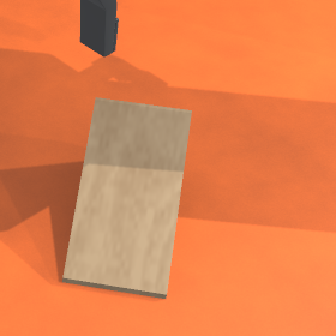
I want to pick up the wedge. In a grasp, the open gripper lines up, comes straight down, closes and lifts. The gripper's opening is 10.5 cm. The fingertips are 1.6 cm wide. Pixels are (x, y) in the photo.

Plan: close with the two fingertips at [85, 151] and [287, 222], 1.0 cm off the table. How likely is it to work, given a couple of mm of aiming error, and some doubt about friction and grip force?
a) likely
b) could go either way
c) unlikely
b
